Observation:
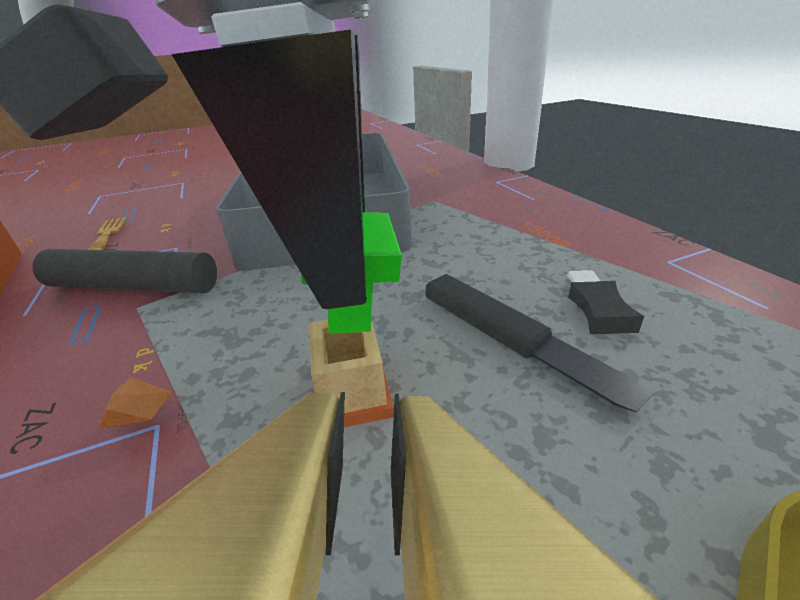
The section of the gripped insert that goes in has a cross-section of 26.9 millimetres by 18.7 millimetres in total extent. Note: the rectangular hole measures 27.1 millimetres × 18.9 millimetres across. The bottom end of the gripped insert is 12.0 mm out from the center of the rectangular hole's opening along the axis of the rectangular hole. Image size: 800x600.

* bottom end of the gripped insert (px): (348, 315)
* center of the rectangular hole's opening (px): (343, 341)
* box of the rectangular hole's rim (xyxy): [321, 321, 366, 363]
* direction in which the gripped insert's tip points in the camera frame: [-0.08, 0.81, 0.58]
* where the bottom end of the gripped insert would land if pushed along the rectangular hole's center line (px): (351, 335)
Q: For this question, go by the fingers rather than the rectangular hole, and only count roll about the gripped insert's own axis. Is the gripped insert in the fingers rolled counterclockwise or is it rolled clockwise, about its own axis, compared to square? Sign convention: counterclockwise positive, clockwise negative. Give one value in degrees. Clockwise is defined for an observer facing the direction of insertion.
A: +5
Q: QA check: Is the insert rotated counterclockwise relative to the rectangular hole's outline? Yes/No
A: No
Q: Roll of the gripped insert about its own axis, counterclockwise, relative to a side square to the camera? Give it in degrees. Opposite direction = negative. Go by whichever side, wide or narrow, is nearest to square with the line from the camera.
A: +4
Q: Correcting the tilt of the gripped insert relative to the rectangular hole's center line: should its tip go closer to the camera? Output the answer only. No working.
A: yes
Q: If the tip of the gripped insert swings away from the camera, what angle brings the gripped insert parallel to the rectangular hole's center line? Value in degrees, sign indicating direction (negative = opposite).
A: -4
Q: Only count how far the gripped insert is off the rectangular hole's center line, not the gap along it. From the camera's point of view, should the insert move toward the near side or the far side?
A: Toward the near side.
